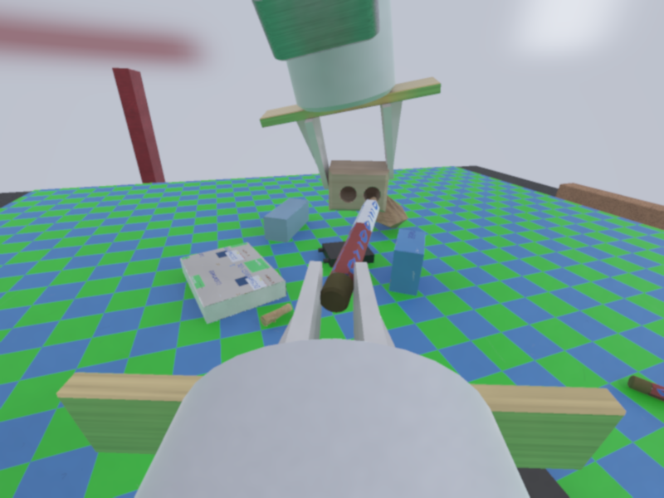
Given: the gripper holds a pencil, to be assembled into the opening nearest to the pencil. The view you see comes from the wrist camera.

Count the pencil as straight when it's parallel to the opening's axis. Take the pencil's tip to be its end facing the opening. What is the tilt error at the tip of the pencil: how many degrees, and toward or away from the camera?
3° away from the camera

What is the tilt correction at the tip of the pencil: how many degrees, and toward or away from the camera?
3° toward the camera

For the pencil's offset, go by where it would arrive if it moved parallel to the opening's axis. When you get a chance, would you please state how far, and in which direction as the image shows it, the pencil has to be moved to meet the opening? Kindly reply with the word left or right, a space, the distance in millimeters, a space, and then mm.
left 1.6 mm

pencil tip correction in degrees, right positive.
-10

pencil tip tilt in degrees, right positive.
10

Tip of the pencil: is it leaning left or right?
Right.
